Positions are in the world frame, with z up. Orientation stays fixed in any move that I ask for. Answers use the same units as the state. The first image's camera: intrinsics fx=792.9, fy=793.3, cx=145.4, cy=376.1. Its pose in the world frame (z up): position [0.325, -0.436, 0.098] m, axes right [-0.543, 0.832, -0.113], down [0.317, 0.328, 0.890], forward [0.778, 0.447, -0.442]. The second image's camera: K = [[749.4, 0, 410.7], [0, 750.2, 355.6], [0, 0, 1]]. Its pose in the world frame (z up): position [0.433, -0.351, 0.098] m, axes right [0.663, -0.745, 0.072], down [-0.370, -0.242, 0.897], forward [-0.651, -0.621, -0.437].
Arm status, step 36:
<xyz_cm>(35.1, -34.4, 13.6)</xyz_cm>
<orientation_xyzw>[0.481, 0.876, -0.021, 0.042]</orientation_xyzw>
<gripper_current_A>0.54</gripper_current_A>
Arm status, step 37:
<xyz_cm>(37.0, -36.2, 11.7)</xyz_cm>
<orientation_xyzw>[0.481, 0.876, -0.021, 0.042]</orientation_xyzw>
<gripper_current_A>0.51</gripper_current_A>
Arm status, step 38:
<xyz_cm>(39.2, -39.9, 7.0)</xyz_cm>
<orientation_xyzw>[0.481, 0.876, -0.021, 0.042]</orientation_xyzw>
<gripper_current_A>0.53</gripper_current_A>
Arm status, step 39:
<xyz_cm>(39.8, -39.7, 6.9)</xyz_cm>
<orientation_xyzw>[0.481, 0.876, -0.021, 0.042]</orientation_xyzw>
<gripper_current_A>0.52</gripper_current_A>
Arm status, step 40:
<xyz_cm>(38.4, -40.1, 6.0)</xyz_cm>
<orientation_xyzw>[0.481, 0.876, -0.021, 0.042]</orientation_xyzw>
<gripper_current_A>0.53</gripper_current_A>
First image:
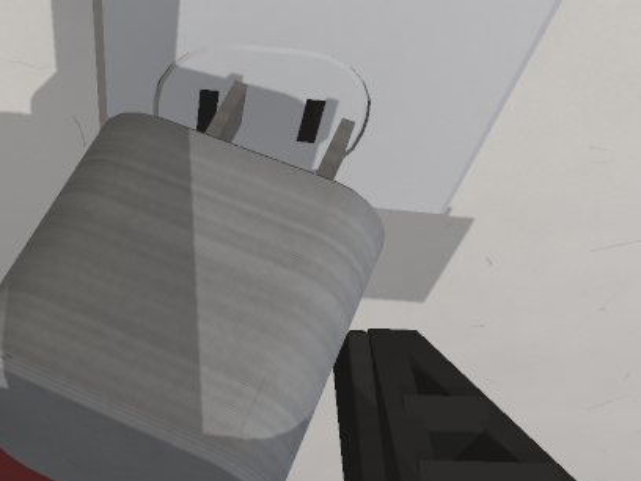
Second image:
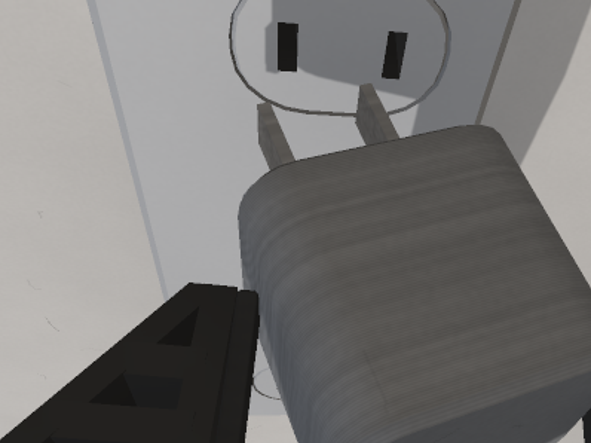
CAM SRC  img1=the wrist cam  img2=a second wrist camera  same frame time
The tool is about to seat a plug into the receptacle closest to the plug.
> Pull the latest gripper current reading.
0.53 A

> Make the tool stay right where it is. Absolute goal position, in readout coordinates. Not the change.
(38.4, -40.1, 6.0)

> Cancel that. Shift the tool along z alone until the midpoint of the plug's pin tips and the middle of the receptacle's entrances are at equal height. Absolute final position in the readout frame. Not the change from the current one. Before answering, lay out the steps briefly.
Now at (38.4, -40.1, 6.0)
Move by (0.0, 0.0, -0.5)
x: 38.4 + 0.0 = 38.4
y: -40.1 + 0.0 = -40.1
z: 6.0 - 0.5 = 5.5
Final answer: (38.4, -40.1, 5.5)

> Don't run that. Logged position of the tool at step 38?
(39.2, -39.9, 7.0)
